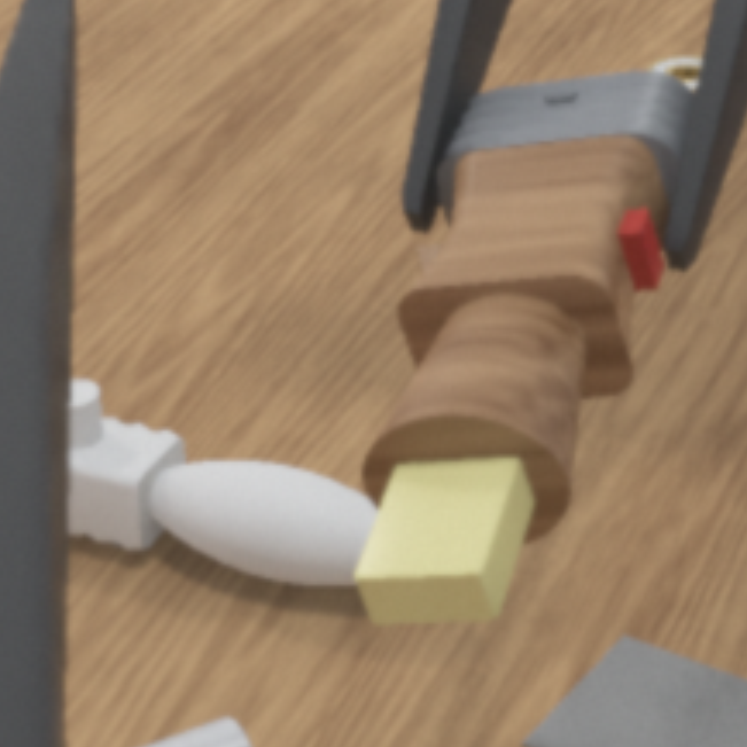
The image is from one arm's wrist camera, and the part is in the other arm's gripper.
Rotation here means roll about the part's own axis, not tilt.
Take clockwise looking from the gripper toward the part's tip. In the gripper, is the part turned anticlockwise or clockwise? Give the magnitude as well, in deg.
Clockwise, 13 degrees
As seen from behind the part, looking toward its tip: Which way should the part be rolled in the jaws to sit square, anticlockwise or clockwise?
Anticlockwise
